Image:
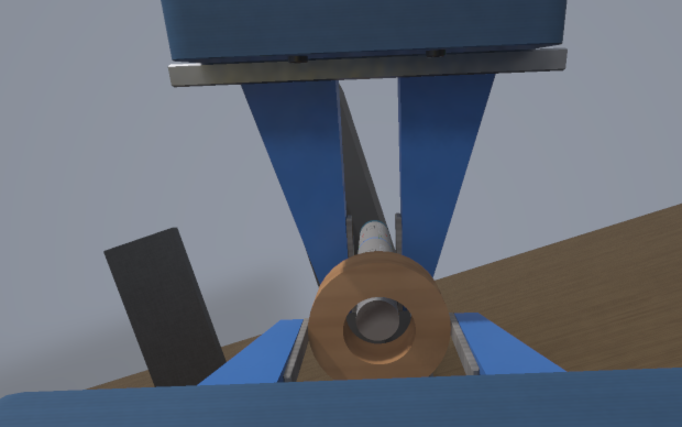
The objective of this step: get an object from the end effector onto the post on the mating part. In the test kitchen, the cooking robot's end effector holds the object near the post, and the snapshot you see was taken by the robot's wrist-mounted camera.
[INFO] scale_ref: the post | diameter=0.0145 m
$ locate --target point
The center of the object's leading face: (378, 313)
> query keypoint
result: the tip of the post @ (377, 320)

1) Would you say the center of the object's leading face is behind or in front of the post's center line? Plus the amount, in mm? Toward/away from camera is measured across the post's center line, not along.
3.5 mm in front
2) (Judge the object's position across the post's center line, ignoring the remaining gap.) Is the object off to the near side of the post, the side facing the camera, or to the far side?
near
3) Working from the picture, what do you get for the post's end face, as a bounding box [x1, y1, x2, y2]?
[356, 300, 399, 340]
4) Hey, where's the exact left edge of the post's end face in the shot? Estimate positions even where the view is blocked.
(356, 321)
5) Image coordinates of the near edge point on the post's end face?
(376, 300)
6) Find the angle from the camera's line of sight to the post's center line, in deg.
23
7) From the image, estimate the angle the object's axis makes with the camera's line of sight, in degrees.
22
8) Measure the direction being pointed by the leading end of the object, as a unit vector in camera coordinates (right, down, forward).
[0.00, -0.25, 0.97]
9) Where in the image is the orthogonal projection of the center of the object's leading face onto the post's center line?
(377, 323)
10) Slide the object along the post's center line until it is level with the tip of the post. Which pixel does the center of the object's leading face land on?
(378, 310)
